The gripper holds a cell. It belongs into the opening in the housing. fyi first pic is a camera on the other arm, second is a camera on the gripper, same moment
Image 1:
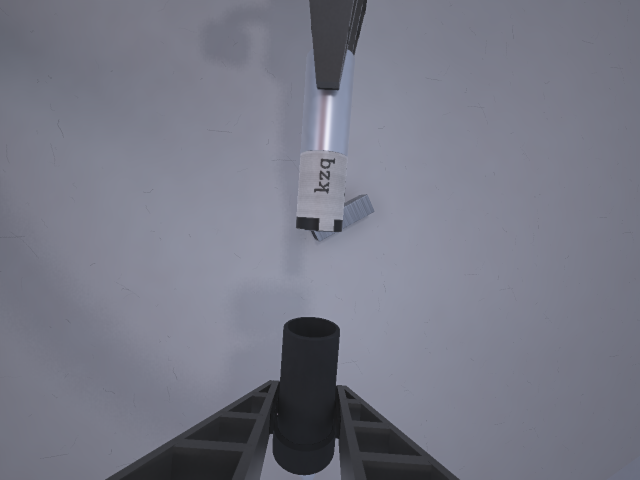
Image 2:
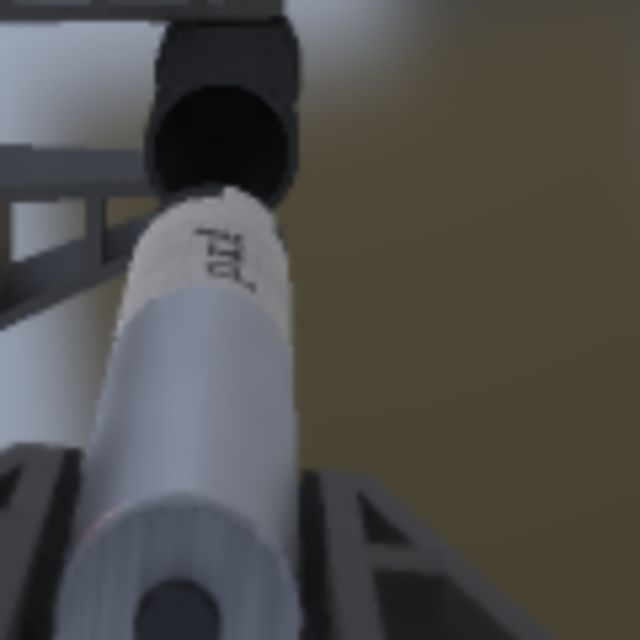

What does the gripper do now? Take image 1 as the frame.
It's lined up and straight, so guide it straight in.
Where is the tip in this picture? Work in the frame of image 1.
(318, 230)
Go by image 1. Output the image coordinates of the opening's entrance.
(311, 326)
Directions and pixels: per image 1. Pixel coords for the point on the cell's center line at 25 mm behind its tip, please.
(323, 166)
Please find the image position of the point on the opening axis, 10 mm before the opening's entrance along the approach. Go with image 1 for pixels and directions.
(313, 302)
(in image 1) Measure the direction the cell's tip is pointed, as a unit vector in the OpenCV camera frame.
[-0.07, 0.99, 0.07]
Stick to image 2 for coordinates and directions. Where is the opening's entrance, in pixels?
(221, 152)
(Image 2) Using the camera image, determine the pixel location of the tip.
(211, 260)
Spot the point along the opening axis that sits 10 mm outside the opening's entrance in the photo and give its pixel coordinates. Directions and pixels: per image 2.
(219, 175)
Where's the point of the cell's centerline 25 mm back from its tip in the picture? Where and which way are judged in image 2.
(202, 360)
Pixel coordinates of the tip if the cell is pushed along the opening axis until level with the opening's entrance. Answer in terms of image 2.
(221, 152)
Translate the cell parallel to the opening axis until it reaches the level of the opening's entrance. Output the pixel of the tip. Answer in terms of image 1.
(311, 326)
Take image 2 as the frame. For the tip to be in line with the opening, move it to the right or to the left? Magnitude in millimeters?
0 mm
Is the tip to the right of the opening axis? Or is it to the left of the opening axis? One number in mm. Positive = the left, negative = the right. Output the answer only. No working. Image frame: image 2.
0
